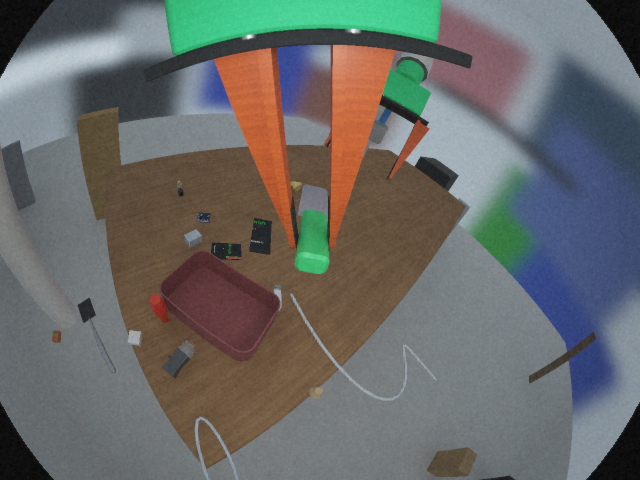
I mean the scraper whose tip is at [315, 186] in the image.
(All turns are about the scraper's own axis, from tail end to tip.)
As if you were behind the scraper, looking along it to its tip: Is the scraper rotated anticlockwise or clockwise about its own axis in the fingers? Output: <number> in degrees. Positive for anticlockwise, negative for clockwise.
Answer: -15.2

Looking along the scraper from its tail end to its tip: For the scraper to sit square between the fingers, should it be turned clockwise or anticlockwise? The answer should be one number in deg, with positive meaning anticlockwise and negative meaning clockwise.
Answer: 15.2
